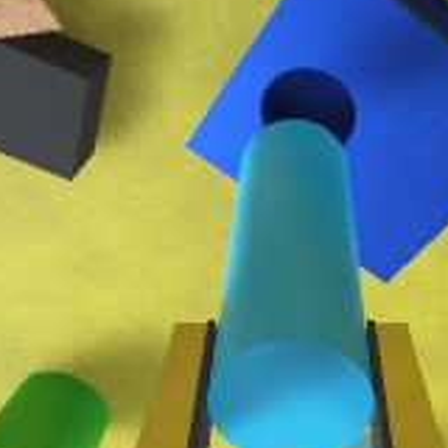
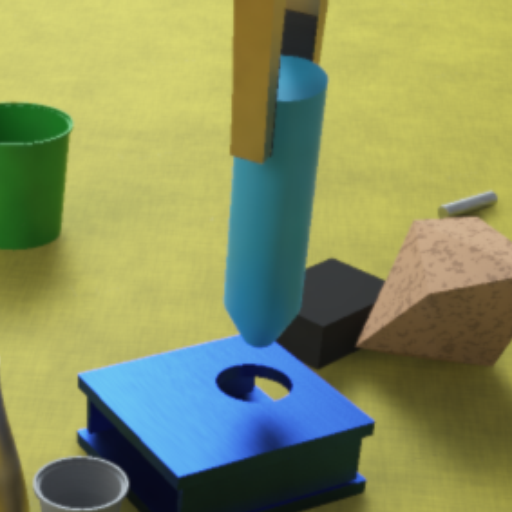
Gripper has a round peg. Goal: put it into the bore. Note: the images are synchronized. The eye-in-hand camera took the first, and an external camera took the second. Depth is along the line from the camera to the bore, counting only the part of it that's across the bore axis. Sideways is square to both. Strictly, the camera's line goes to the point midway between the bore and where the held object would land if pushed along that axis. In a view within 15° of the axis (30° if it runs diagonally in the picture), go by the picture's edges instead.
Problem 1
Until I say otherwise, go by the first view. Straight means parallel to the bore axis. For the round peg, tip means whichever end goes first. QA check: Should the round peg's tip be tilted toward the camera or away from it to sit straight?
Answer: The tip should be tilted 8° toward the camera.

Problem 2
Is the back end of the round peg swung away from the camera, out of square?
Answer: No

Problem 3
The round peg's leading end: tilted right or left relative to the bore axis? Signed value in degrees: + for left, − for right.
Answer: 9
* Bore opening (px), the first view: (307, 114)
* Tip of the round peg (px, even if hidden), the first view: (294, 144)
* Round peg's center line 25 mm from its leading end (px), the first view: (294, 180)
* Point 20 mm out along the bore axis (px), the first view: (295, 142)
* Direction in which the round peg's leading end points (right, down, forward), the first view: [0.00, -0.59, 0.81]
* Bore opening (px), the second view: (254, 382)
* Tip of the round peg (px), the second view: (258, 337)
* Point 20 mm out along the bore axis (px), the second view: (257, 340)
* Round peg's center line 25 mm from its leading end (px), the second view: (263, 289)
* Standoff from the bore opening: 21.7 mm
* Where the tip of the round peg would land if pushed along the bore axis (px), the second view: (254, 383)
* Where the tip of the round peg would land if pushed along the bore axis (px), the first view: (307, 113)
